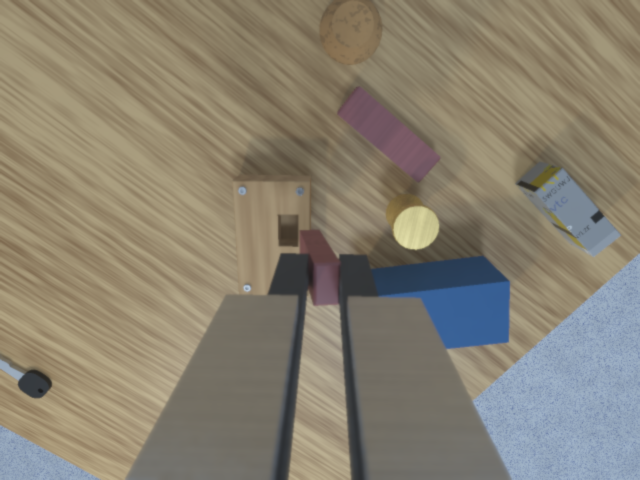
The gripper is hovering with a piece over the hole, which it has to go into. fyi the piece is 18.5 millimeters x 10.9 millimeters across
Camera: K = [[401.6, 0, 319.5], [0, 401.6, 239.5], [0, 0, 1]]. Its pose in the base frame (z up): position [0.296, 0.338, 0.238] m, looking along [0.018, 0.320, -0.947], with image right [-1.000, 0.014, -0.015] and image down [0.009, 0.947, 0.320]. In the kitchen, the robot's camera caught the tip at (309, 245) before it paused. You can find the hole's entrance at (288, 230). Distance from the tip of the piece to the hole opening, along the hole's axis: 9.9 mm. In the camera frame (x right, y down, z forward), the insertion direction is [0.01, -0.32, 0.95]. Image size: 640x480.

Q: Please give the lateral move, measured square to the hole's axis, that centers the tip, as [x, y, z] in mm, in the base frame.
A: [12.1, -5.6, 0.0]
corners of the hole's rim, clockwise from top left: (277, 214), (298, 214), (298, 246), (278, 246)
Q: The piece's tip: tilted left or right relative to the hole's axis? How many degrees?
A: left, 8°
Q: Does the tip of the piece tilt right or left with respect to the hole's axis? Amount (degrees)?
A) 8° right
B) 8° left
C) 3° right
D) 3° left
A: B
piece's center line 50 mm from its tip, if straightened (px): (304, 284)
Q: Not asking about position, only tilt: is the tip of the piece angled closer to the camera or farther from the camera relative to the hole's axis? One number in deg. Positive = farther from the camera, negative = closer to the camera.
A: 6
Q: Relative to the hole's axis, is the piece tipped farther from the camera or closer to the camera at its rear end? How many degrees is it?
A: closer, 6°
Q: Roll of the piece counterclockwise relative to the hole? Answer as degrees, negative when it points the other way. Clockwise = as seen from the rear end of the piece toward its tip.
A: 0
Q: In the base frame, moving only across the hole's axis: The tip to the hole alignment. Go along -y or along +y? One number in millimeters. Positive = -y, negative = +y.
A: 5.6
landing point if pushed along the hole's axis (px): (309, 239)
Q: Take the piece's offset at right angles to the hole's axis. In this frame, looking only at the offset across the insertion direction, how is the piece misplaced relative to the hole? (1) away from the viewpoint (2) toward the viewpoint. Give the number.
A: 1
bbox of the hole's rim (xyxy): [277, 214, 298, 246]
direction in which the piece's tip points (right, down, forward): [-0.15, -0.25, 0.96]
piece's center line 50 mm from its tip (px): (323, 276)
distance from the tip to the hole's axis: 13.4 mm
